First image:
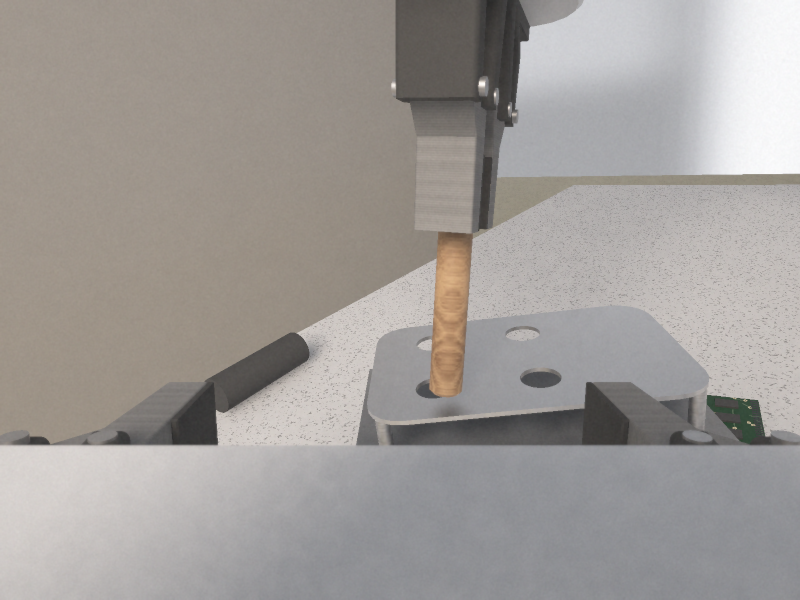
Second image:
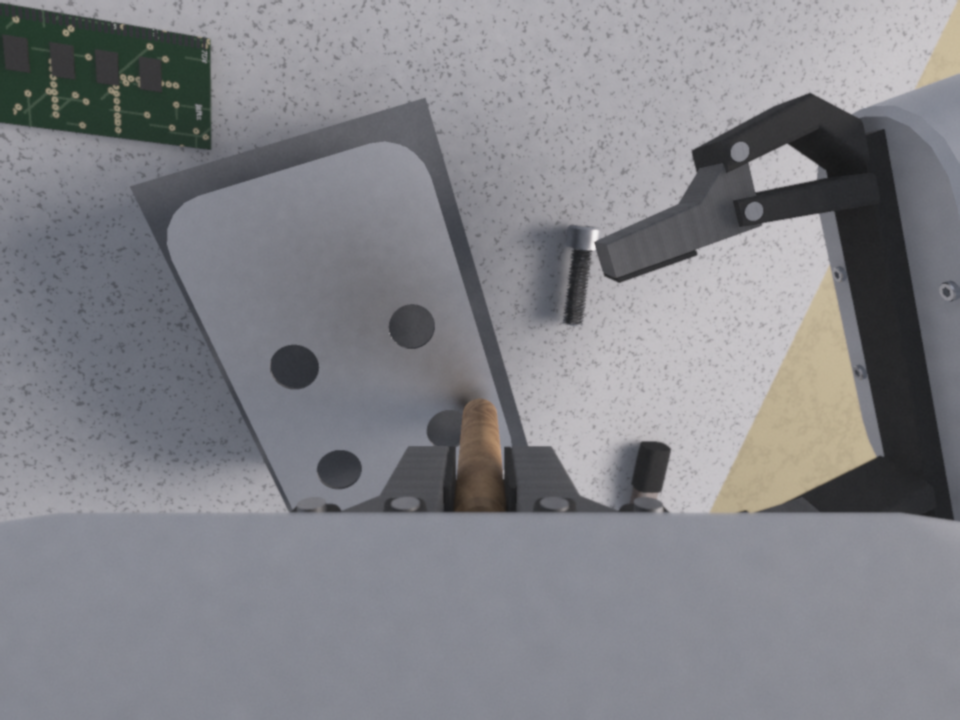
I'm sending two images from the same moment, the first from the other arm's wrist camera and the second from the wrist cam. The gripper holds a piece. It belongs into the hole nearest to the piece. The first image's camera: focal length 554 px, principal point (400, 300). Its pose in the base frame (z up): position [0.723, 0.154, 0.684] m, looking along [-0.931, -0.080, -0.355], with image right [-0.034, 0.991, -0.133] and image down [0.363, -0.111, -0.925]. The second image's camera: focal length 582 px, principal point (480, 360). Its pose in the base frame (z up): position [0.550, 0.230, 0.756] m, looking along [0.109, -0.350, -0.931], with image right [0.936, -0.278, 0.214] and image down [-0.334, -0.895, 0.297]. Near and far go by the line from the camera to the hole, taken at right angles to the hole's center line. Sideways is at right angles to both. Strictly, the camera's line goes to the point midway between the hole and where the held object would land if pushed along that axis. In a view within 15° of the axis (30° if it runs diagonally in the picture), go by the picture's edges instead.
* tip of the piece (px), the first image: (445, 392)
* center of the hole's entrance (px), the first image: (435, 387)
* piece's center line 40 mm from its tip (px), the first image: (453, 271)
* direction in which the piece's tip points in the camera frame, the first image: [-0.04, 0.98, 0.20]
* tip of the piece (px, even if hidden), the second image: (480, 413)
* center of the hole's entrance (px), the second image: (448, 429)
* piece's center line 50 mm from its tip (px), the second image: (480, 476)
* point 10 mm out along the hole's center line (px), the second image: (453, 443)
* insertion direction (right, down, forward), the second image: [-0.21, -0.30, 0.93]
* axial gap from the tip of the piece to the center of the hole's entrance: 4.3 mm
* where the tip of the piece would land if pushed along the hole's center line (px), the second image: (477, 408)
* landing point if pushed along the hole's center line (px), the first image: (446, 403)

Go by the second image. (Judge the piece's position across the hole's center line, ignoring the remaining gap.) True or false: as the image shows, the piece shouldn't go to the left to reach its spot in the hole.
False

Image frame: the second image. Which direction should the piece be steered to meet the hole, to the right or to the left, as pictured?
It should be steered to the left.

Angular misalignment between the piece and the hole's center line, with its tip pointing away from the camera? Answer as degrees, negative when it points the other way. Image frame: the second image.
11

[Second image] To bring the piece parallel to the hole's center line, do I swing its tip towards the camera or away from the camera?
towards

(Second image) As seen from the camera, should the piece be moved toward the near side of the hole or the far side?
far

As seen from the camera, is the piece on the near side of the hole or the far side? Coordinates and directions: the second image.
near

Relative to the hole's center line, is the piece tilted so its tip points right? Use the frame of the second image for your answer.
yes

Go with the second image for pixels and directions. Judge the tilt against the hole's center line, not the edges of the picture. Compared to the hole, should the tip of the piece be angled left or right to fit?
Left.
